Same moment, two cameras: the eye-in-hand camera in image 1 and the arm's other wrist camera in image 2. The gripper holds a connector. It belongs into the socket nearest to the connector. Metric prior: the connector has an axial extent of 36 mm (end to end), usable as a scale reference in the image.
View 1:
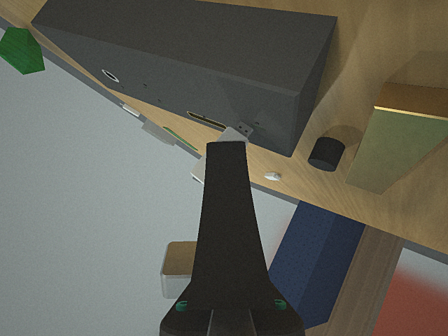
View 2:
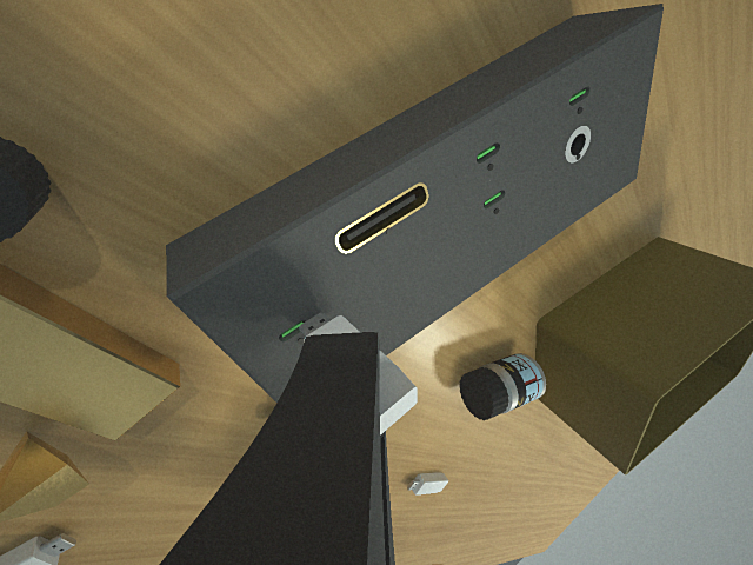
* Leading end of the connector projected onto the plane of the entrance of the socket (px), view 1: [247, 124]
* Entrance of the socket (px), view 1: [258, 127]
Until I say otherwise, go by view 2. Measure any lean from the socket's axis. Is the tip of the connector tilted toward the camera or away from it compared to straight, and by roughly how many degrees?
Toward the camera, 7°
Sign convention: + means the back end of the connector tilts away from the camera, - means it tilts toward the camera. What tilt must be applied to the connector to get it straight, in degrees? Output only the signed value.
-7
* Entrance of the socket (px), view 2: [293, 331]
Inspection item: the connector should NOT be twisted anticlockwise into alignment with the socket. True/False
False
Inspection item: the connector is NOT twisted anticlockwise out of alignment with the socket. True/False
True
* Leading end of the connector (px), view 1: [247, 125]
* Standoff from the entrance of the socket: 1 mm
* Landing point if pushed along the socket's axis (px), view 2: [310, 319]
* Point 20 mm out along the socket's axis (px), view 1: [239, 163]
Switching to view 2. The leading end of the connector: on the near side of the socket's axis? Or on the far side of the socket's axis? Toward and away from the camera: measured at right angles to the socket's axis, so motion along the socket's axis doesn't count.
Near side
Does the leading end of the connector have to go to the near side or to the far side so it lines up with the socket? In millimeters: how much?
1 mm to the far side
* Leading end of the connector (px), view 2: [311, 320]
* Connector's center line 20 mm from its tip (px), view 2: [353, 364]
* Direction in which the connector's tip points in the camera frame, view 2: [-0.63, -0.46, 0.63]
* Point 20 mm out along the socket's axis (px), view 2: [317, 379]
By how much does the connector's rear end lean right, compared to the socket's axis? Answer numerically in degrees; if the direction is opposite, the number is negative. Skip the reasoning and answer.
10
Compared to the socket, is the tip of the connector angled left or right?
Left.
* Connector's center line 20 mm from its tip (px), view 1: [222, 155]
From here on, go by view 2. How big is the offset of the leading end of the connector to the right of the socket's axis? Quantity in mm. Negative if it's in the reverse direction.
6
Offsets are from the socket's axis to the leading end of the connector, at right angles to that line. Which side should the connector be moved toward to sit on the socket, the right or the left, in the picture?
left
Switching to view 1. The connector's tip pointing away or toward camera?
away
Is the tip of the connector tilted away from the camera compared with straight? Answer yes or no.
yes
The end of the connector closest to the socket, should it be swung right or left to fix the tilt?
It should be swung left.
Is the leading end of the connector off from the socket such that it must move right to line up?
Yes
